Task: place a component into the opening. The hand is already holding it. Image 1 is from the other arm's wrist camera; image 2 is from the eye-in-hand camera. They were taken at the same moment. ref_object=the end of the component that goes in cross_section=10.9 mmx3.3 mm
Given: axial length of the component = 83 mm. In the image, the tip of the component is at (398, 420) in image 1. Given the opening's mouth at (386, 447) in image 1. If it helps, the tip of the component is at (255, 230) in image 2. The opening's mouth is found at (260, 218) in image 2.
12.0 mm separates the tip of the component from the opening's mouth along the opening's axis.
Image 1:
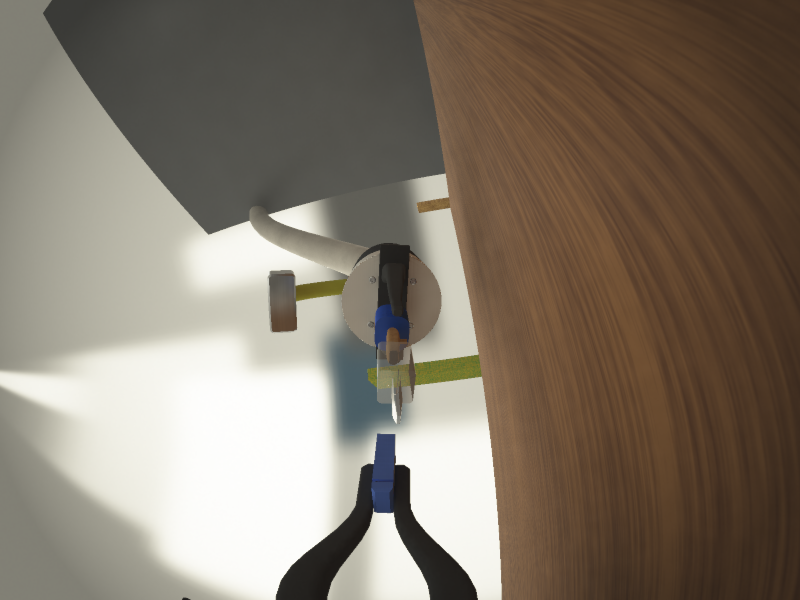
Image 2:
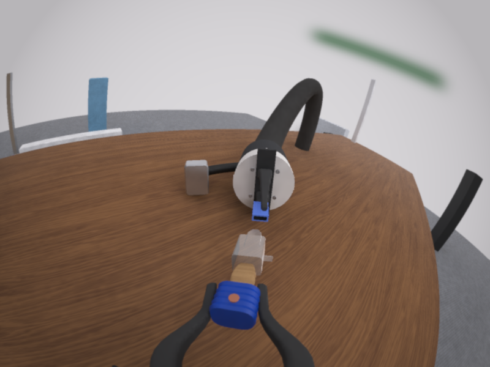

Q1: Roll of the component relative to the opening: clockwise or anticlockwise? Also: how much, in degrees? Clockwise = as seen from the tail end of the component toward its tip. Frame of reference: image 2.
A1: anticlockwise, 4°
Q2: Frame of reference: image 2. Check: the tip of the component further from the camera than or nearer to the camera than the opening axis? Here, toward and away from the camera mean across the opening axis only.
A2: further
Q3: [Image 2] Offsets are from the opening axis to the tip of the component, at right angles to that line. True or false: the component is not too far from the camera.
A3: False
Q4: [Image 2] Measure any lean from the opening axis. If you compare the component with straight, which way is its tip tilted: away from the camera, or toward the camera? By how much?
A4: Away from the camera, 4 degrees
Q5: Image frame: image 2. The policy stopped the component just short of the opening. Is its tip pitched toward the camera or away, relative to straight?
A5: Its tip is pitched away from the camera.
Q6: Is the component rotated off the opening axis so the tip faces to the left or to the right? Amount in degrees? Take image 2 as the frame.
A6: right, 5°
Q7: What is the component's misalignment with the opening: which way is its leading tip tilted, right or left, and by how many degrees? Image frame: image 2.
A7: Right, 5 degrees
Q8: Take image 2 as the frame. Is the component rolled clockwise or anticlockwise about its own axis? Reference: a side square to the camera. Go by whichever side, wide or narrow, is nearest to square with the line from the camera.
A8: anticlockwise
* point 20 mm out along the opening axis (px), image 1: (389, 413)
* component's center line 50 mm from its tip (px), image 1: (393, 349)
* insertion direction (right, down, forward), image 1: [-0.02, 0.32, -0.95]
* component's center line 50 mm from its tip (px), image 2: (244, 274)
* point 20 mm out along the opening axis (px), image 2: (259, 232)
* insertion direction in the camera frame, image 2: [0.09, -0.39, 0.92]
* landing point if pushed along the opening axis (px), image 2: (256, 221)
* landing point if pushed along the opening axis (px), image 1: (397, 441)
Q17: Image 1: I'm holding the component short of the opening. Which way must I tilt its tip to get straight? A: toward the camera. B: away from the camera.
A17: A
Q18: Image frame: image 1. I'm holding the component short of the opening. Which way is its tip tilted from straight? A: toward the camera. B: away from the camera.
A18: B
